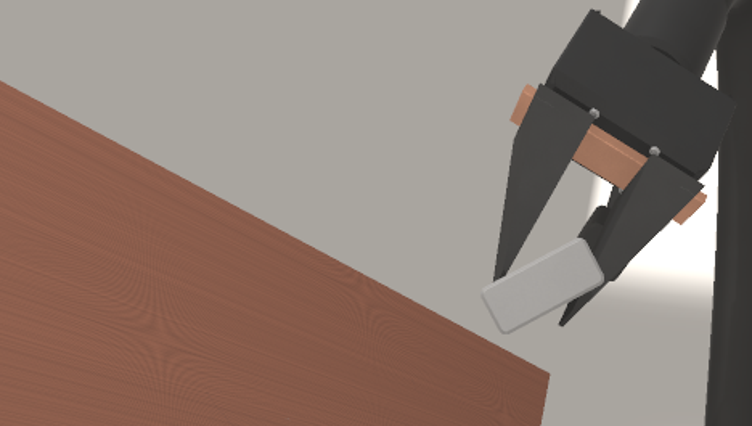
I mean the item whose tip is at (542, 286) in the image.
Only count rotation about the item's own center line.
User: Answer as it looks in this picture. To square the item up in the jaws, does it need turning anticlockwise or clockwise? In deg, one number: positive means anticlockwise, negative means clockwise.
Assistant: 32
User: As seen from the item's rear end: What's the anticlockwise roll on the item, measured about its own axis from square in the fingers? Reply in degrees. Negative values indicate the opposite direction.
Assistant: 32
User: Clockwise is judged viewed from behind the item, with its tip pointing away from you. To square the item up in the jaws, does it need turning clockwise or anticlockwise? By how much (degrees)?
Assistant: clockwise, 32 degrees
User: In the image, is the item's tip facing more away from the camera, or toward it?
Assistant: toward
